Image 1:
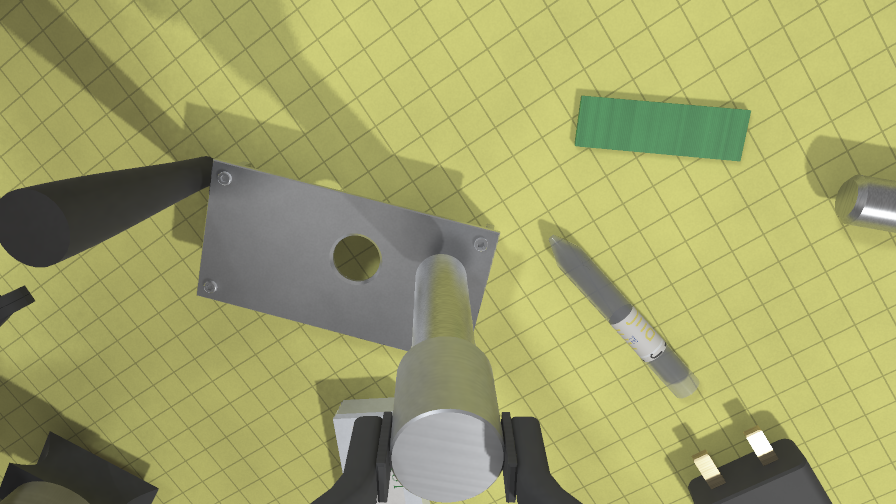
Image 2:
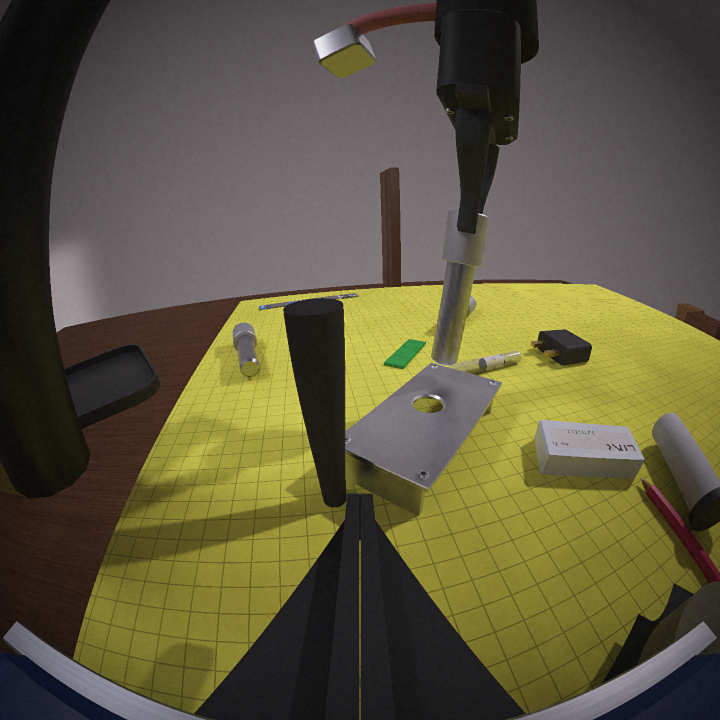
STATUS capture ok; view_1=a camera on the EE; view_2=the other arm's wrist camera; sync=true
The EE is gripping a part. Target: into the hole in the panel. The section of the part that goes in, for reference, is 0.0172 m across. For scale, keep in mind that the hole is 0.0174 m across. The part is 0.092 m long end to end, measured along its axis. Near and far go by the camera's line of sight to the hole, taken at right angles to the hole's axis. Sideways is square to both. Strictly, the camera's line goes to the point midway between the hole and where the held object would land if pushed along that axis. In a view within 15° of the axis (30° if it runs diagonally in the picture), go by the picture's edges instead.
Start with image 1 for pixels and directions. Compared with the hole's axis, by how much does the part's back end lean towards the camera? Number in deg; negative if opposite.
-1
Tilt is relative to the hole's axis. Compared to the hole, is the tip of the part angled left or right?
Left.
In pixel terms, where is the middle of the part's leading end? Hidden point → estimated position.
[440, 275]
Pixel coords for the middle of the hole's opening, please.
[355, 259]
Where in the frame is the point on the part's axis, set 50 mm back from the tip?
[443, 352]
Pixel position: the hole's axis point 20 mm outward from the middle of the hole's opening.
[341, 276]
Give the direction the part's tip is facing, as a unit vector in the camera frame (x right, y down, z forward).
[-0.03, -0.38, 0.93]
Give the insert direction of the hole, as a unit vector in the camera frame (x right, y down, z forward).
[0.10, -0.28, 0.96]
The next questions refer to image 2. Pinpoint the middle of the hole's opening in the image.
[428, 403]
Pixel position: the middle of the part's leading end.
[443, 361]
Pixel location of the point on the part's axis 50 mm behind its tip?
[458, 283]
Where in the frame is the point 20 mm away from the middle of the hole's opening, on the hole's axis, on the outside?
[430, 371]
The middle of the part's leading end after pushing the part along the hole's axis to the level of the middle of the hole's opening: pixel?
[442, 377]
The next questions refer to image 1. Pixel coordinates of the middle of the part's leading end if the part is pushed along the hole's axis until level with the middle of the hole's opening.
[444, 265]
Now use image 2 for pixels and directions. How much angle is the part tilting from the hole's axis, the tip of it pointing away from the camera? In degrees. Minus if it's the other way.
-6
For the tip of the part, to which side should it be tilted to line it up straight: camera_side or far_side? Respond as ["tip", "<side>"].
["tip", "far_side"]
